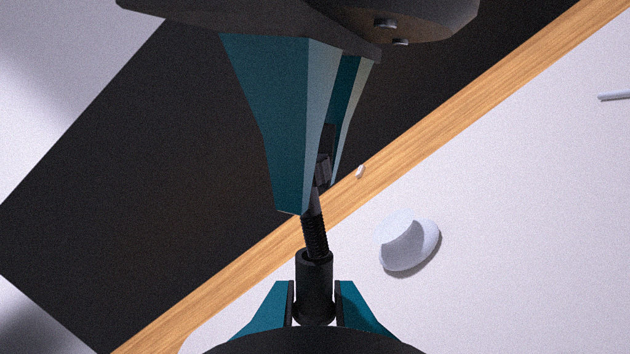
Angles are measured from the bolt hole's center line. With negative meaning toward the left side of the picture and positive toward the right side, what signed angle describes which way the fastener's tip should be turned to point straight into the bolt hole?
-10.7°
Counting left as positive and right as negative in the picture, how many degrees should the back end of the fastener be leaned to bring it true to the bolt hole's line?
-10.7°
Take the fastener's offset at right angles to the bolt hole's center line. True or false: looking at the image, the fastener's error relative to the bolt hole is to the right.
True
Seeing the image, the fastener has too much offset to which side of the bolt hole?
The right
